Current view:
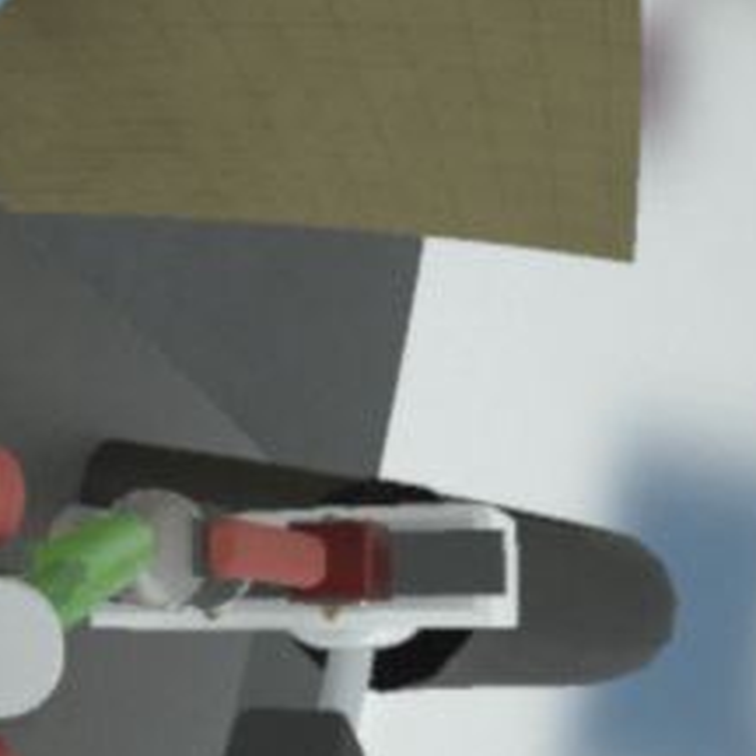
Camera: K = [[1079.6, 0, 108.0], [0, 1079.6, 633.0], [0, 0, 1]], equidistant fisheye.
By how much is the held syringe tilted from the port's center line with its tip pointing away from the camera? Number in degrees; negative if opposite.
16
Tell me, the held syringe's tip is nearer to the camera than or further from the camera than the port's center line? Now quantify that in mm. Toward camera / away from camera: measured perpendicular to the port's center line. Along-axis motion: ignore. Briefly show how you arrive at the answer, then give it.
Tip at (143, 533), port at (76, 536)
Gap along the axis ≈ 10.2 mm
Pushed straight in, it lands at (167, 537)
Its miss has a component of 90.0 px nearer to the camera
Scale that way ≈ 5.1 px/mm
Offset = 90.0 / 5.1 = 17.6 mm
Final answer: nearer, 17.6 mm
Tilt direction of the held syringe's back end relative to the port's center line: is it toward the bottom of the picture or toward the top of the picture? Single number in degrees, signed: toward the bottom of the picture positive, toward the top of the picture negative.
8
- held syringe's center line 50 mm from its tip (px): (73, 572)
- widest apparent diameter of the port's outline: 35 px
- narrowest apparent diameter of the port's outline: 31 px
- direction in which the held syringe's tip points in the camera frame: [0.20, -0.19, 0.96]
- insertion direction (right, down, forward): [0.44, 0.00, 0.90]
